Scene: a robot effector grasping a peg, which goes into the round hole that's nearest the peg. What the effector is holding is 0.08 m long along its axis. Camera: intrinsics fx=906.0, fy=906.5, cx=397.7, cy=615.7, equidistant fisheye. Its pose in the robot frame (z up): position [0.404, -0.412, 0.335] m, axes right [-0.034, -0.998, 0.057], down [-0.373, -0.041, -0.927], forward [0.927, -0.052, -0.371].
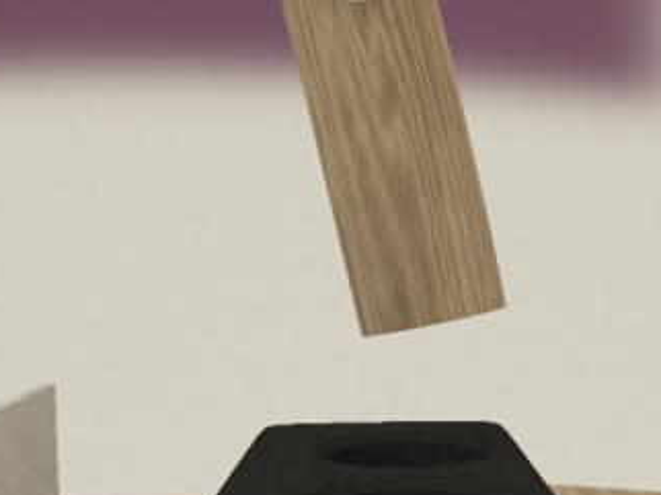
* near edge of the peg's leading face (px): [435, 324]
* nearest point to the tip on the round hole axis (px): [403, 320]
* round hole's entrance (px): [404, 447]
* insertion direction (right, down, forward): [0.01, 0.93, 0.37]
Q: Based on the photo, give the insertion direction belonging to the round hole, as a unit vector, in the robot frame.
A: [0.00, -0.07, -1.00]
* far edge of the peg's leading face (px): [432, 316]
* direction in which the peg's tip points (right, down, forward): [0.22, 0.91, 0.36]
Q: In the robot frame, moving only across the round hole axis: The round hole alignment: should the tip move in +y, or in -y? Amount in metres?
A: +y, 0.0057 m
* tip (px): [433, 320]
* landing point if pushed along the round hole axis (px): [434, 447]
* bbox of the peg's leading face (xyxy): [362, 305, 506, 336]
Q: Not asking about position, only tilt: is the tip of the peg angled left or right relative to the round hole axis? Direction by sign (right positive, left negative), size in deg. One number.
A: 12.0
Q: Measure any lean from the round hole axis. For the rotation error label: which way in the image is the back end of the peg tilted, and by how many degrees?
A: Left, 12.0°
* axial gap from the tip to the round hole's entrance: 0.0251 m
